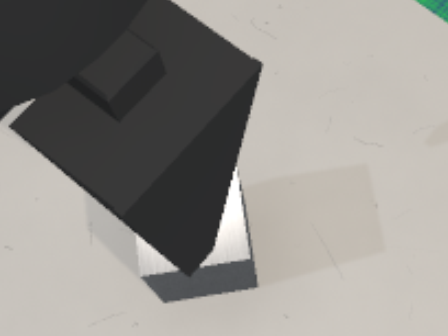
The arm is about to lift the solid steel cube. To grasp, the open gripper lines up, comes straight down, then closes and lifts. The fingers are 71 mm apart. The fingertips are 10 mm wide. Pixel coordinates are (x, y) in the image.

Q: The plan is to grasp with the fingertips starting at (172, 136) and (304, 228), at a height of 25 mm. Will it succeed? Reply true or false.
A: false
